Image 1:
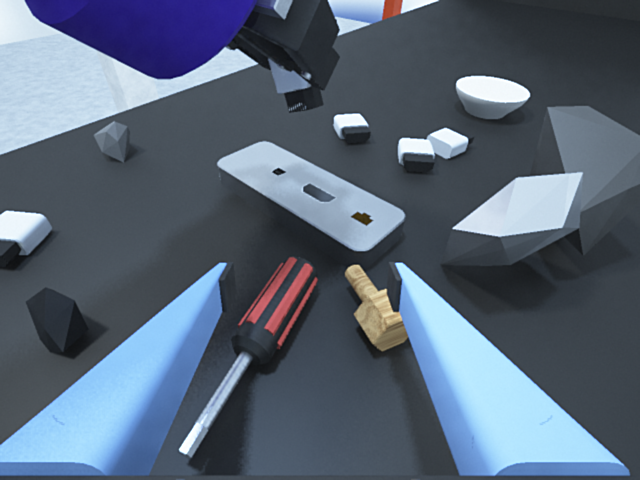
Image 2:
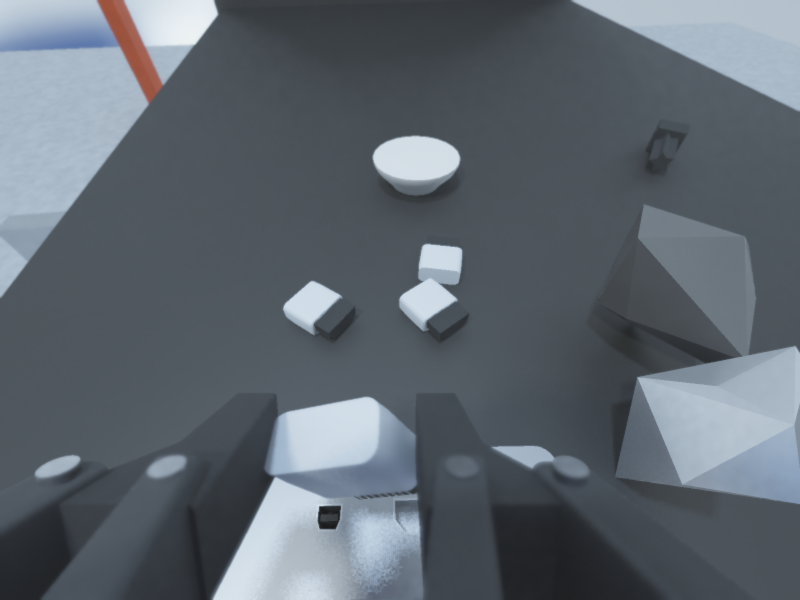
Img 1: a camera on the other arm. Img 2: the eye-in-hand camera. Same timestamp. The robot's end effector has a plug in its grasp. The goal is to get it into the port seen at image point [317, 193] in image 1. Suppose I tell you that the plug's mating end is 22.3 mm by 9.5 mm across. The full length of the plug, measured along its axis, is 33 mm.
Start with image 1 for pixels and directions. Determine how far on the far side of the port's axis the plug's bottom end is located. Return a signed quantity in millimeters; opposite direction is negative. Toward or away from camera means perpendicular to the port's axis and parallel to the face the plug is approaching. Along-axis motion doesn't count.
9.5
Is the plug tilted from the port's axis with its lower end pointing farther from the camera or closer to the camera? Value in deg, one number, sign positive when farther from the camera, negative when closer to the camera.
-16
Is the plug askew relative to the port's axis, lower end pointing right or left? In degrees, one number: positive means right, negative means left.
16
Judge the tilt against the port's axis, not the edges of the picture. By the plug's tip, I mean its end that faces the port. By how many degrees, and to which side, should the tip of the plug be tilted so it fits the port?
16° to the left
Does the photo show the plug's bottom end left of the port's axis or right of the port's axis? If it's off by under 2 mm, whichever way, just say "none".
left
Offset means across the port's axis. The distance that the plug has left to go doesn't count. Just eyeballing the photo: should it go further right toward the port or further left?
It should go further right.
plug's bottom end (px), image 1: (304, 109)
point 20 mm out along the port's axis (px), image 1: (318, 165)
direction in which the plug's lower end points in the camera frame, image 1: [0.25, 0.86, 0.45]
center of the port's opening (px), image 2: (426, 515)
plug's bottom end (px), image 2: (387, 476)
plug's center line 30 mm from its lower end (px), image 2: (327, 440)
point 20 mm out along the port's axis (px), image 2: (429, 504)
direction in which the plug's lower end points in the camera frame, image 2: [0.39, 0.60, 0.70]
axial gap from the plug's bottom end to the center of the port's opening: 50.0 mm
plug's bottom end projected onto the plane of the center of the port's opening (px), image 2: (391, 512)
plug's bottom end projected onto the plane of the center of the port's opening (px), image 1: (303, 184)
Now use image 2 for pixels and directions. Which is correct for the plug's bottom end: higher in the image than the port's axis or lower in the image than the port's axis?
higher
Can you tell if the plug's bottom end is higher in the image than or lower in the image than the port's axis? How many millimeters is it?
higher, 0.8 mm
